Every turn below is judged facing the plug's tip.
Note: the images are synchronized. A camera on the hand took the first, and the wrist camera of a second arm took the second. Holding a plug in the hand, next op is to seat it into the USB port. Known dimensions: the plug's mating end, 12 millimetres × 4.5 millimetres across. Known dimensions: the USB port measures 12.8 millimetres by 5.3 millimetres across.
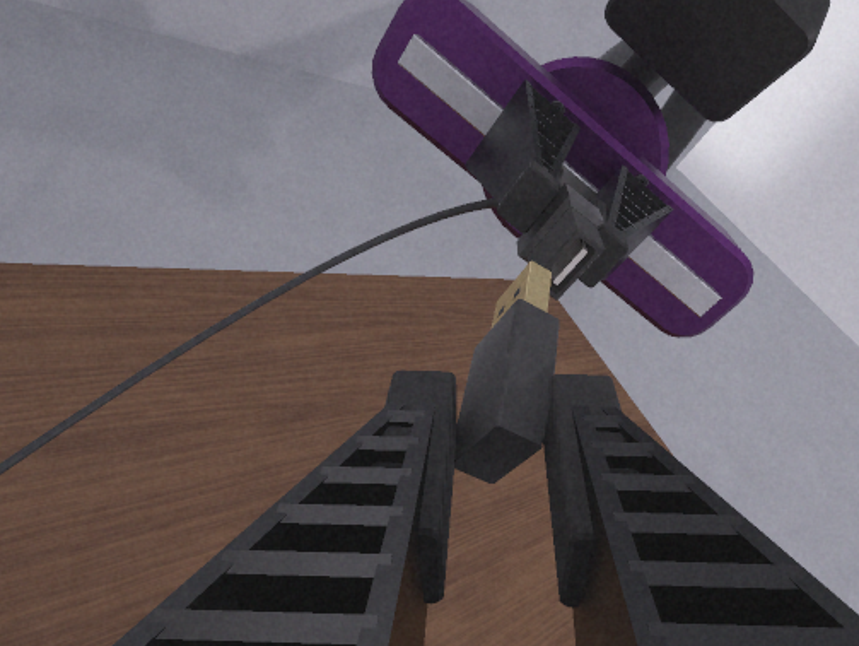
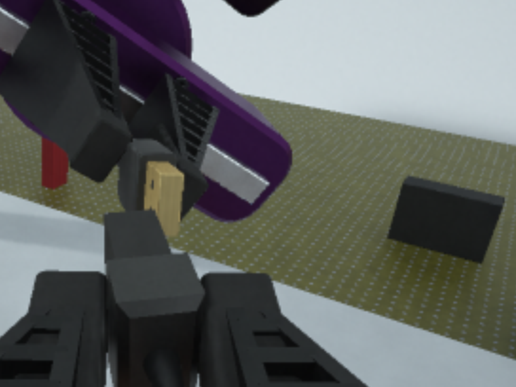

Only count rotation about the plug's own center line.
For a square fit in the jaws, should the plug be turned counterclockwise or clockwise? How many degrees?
28° clockwise
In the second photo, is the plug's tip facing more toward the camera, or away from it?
toward
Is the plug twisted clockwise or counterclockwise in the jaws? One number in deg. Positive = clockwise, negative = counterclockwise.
-28
